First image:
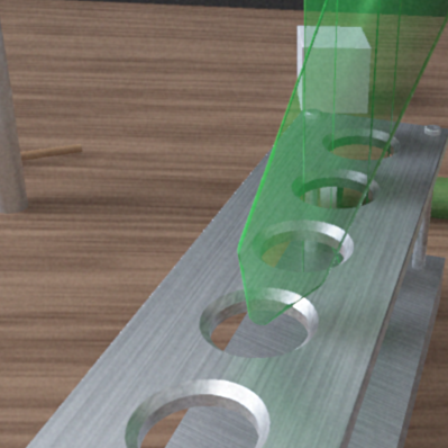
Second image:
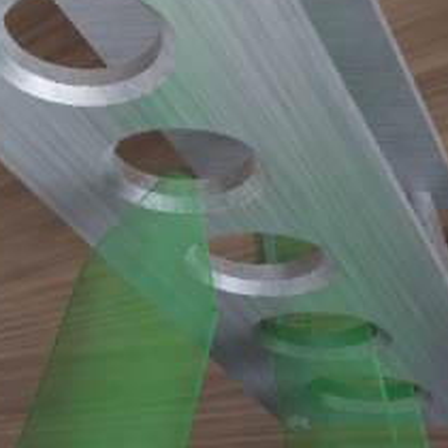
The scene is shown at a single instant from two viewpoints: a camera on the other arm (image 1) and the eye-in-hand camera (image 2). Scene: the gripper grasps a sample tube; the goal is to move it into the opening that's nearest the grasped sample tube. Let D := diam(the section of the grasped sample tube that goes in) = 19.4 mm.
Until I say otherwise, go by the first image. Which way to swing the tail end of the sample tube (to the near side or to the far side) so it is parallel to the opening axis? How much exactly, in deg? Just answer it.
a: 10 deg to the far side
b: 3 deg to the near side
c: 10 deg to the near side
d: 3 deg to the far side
a
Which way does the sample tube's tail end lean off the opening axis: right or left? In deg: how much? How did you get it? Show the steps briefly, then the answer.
Tip at x=259, y=317
50 mm back along its center line: x=337, y=130
If it were straight, that would be at x=252, y=98
The difference has a component of 81.8 px right
At about 5.48 px/mm, that's 81.8 / 5.48 = 14.9 mm
Its tail end leans asin(14.9 / 50) = 17° that way, so its tip points left
Answer: 17 deg right
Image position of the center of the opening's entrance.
x=259, y=320
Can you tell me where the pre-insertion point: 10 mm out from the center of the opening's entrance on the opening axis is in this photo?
x=258, y=283
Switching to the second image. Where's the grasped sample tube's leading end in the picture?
x=182, y=179
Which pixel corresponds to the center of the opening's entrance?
x=182, y=174
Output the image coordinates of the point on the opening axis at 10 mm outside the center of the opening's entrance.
x=187, y=234
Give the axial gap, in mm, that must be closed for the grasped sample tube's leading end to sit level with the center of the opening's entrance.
1.0 mm
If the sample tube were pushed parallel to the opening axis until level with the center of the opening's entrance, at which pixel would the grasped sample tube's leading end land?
x=181, y=173
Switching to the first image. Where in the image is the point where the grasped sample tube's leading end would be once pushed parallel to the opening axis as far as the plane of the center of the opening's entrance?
x=259, y=320
